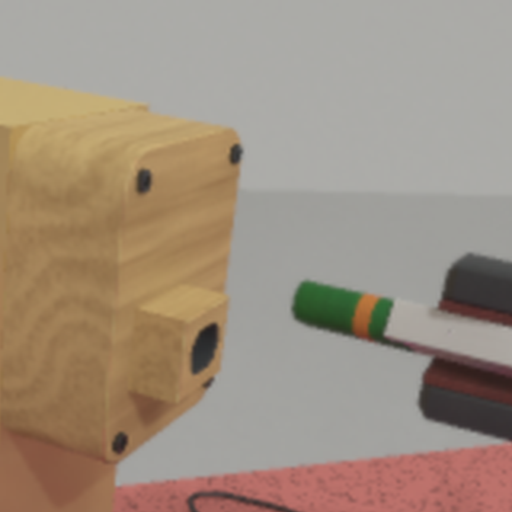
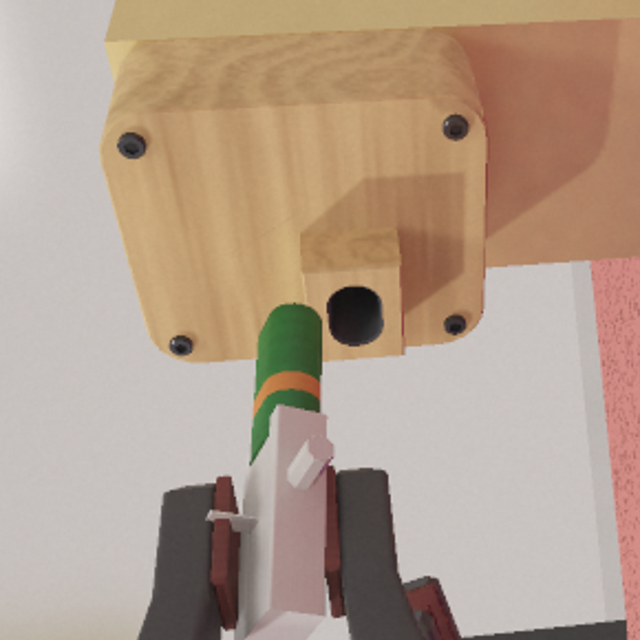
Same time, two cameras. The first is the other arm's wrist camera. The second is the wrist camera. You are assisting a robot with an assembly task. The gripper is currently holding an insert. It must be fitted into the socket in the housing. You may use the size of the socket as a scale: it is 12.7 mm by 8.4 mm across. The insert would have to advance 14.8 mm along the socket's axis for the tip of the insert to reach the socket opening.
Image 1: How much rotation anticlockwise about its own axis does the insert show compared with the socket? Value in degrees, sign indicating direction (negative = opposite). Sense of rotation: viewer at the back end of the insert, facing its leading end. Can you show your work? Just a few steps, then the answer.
Across its leading end, its midline runs from (299, 322) to (310, 284)
Matched to the socket, that would run from (303, 322) to (307, 283)
So it's rolled about 25° clockwise
So: -25
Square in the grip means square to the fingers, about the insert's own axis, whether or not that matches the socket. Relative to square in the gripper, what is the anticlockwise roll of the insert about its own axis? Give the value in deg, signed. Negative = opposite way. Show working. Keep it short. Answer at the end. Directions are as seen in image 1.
Across its leading end, its midline runs from (299, 322) to (310, 284)
Square in the fingers, that would run from (303, 322) to (307, 283)
So it's rolled about 25° clockwise
So: -25
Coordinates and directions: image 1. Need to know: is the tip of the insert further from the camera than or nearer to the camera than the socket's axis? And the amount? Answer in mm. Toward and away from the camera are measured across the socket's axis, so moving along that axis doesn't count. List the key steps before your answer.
Image 1: leading end at (305, 303), socket at (204, 348)
Image 2: leading end at (290, 328), socket at (355, 316)
Let g be the gap along the axis, d the offset away from image 1's camera, and s the offset downward in image 1
s ≈ -13.0 mm
In image 1 it looks 16.4 mm out along the axis: 0.94 g + 0.35 d + 0.01 s = 16.4
In image 2 it looks 1.1 mm out along the axis: 0.66 g - 0.72 d + 0.24 s = 1.1
Solving: g = 14.7 mm, d = 7.6 mm
So: 7.6 mm further
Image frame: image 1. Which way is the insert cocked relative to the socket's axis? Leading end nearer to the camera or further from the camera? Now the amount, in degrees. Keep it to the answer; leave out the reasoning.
9° further
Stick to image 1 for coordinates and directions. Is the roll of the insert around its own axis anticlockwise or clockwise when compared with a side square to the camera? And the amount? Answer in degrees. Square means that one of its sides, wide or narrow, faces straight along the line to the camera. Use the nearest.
8° clockwise
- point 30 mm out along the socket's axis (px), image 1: (355, 387)
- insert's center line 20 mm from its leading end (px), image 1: (402, 326)
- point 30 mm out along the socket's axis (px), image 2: (365, 449)
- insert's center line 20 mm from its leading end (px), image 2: (285, 439)
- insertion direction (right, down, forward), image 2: [-0.13, -0.68, 0.72]
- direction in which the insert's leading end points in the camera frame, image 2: [-0.08, -0.78, 0.62]
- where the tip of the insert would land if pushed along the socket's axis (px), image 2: (289, 266)
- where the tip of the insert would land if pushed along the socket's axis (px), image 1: (234, 286)
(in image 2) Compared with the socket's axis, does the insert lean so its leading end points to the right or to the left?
right
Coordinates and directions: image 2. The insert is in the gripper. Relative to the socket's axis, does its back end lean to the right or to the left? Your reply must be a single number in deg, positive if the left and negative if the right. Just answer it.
2
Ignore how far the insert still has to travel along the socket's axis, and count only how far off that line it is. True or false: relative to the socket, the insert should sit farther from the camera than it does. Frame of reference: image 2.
True
